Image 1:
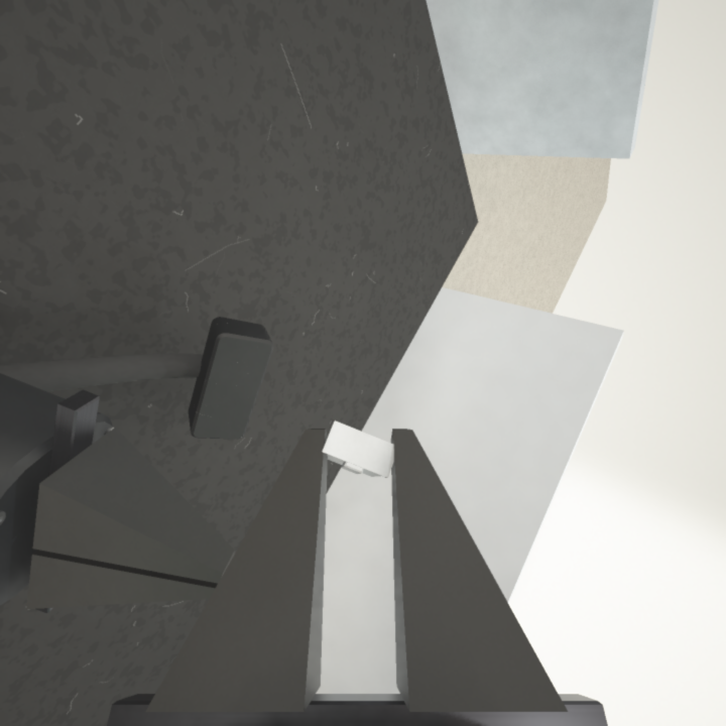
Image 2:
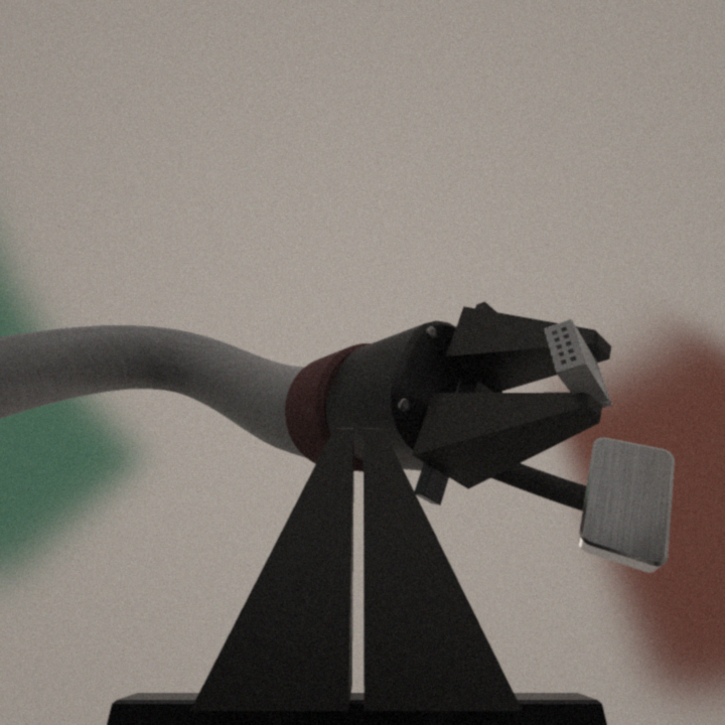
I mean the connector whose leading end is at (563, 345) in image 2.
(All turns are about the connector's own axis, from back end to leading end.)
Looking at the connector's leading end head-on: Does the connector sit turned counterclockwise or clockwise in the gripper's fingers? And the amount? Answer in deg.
20.9 deg counterclockwise
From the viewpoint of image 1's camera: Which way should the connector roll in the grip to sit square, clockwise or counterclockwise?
counterclockwise
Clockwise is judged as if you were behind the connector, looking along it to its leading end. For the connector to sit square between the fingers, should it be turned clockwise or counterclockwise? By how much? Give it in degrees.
20.9 deg counterclockwise
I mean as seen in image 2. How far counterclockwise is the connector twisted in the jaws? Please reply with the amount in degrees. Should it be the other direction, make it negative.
20.9
